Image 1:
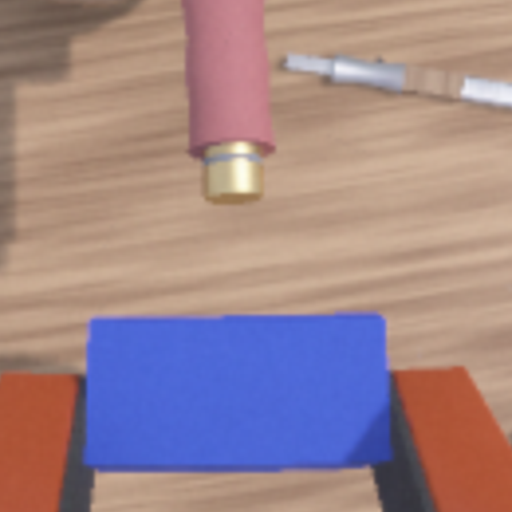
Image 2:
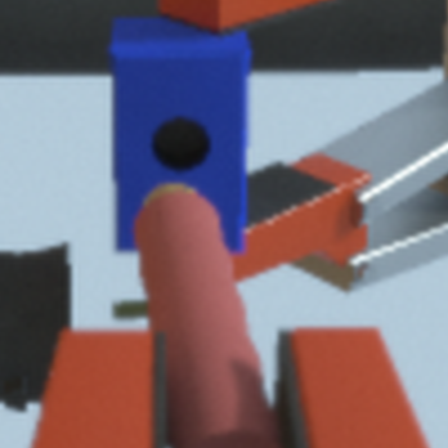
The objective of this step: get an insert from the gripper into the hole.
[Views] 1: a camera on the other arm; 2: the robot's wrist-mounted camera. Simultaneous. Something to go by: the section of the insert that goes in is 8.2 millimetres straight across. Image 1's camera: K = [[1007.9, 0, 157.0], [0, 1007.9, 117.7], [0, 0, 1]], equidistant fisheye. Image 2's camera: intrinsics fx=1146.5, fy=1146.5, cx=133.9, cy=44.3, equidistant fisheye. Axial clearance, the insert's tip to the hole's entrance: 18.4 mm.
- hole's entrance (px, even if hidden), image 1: (251, 330)
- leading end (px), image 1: (234, 198)
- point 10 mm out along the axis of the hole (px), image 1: (249, 255)
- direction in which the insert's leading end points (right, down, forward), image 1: [0.03, 0.96, -0.29]
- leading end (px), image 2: (171, 207)
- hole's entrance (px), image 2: (180, 144)
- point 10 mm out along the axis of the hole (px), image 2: (182, 171)
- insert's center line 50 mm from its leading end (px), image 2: (221, 429)
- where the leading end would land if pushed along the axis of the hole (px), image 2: (170, 155)
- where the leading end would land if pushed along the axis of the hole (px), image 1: (236, 332)

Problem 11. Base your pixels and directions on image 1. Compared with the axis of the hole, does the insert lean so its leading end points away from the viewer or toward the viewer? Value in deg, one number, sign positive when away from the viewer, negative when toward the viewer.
6

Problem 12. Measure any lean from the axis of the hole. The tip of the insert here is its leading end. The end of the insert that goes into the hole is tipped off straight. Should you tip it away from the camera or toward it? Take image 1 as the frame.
toward

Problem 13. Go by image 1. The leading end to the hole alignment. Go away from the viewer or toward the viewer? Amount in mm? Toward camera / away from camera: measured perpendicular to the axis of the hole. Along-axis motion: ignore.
toward, 1.5 mm

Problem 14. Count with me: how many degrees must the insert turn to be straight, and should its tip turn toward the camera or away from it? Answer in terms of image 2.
2 degrees, away from the camera.

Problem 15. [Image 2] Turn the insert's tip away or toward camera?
away
